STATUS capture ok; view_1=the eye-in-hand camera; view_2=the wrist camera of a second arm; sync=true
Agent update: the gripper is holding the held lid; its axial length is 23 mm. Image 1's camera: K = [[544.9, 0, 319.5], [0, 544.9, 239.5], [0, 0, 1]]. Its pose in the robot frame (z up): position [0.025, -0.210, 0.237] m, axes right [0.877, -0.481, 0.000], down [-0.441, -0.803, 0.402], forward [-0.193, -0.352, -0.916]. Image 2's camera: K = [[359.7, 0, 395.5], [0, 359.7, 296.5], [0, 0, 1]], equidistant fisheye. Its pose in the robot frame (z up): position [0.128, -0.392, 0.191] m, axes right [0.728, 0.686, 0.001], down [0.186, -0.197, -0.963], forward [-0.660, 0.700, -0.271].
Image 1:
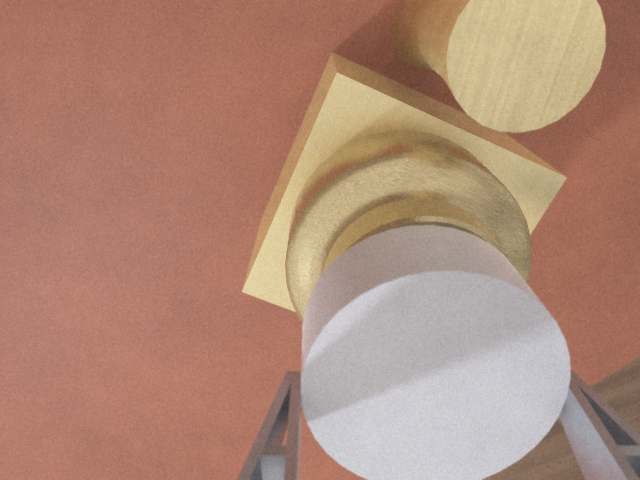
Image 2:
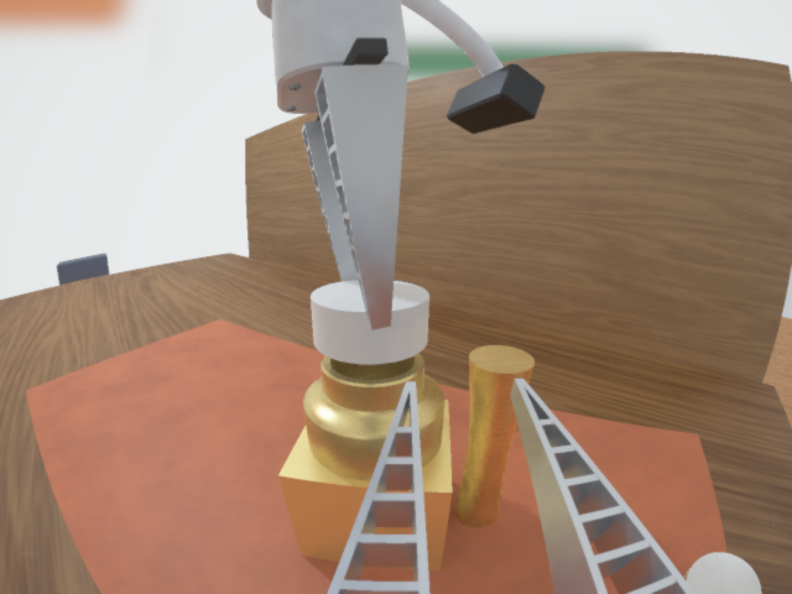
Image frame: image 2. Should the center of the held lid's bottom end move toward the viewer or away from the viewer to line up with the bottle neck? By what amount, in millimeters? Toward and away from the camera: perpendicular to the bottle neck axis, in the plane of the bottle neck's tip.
2.6 mm toward
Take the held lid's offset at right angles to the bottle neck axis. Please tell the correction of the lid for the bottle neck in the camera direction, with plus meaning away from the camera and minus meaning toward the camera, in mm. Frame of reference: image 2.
-2.6 mm
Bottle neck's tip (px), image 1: [420, 308]
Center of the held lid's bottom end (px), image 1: [415, 329]
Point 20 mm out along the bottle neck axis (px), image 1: [435, 354]
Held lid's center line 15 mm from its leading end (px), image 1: [427, 367]
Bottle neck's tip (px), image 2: [372, 359]
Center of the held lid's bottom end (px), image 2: [370, 339]
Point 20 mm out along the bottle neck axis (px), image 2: [371, 320]
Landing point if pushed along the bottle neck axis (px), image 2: [371, 357]
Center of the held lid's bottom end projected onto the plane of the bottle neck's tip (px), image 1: [409, 308]
